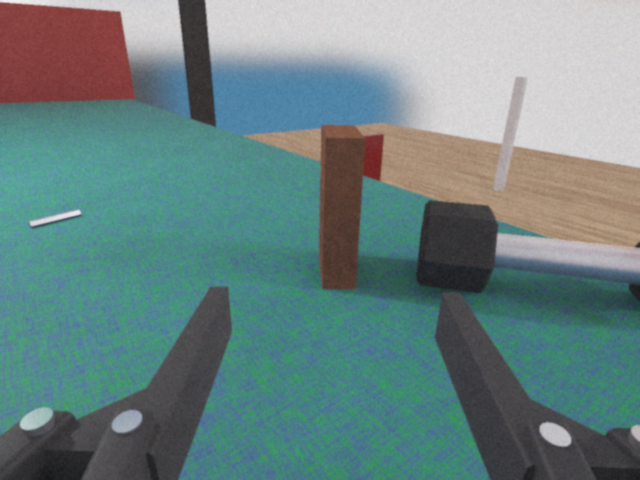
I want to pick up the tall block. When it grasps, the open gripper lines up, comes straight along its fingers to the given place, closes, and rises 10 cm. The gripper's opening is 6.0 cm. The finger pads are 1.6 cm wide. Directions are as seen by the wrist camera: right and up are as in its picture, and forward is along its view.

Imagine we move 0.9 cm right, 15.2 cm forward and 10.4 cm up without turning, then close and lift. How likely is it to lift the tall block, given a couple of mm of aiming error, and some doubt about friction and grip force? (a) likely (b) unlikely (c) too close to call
c

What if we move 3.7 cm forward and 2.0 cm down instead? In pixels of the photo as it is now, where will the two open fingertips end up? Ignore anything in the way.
[252, 345] and [409, 349]

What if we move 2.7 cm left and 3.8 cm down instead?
[138, 443] and [345, 449]

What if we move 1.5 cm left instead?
[177, 310] and [385, 316]

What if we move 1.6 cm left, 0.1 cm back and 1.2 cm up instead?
[174, 270] and [384, 276]

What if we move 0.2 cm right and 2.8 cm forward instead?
[253, 297] and [420, 302]

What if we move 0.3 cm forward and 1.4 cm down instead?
[232, 354] and [435, 359]

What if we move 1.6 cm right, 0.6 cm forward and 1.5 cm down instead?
[286, 355] and [483, 360]

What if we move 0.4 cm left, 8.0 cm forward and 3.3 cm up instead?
[258, 213] and [380, 216]
